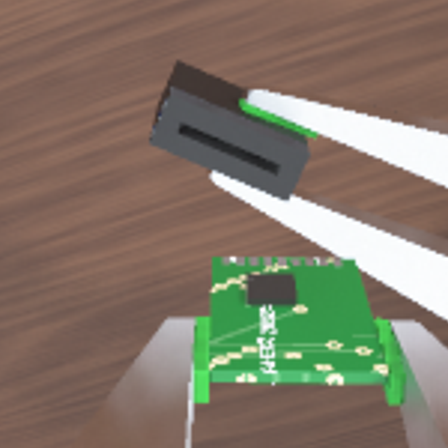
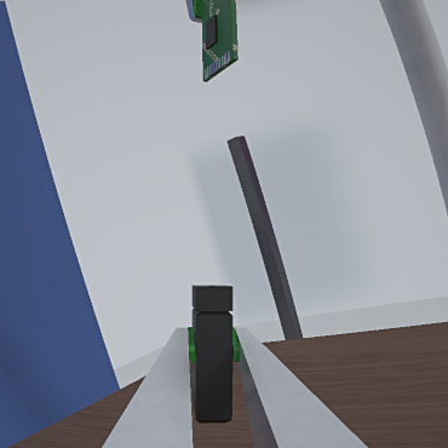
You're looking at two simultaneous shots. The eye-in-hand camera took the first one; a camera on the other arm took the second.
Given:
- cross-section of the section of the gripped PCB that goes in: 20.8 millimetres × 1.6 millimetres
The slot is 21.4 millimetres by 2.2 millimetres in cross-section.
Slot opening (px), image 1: (229, 149)
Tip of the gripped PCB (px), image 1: (283, 262)
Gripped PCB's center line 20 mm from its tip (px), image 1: (290, 311)
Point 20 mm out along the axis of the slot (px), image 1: (230, 175)
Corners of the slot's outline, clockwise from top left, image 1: (181, 122), (281, 165), (277, 175), (177, 132)
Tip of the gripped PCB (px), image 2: (219, 71)
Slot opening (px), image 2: (210, 285)
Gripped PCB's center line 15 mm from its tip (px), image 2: (218, 30)
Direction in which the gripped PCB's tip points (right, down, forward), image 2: [0.00, 1.00, 0.09]
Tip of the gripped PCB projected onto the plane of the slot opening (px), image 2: (222, 285)
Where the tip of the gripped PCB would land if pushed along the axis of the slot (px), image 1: (268, 150)
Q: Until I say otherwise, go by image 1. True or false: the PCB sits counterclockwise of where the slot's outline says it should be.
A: True.
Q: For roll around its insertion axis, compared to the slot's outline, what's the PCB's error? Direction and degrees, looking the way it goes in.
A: Counterclockwise 22.9°
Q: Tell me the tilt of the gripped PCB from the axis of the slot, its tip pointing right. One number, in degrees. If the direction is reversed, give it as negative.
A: +0.1
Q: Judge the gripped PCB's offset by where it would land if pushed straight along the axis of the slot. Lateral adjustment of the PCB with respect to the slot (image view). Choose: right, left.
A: Left
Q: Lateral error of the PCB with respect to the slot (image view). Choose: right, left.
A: Right
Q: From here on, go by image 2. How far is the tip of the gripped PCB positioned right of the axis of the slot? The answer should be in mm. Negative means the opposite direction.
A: +3.4
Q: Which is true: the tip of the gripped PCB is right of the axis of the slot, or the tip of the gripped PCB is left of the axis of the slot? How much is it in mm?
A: 3.4 mm right
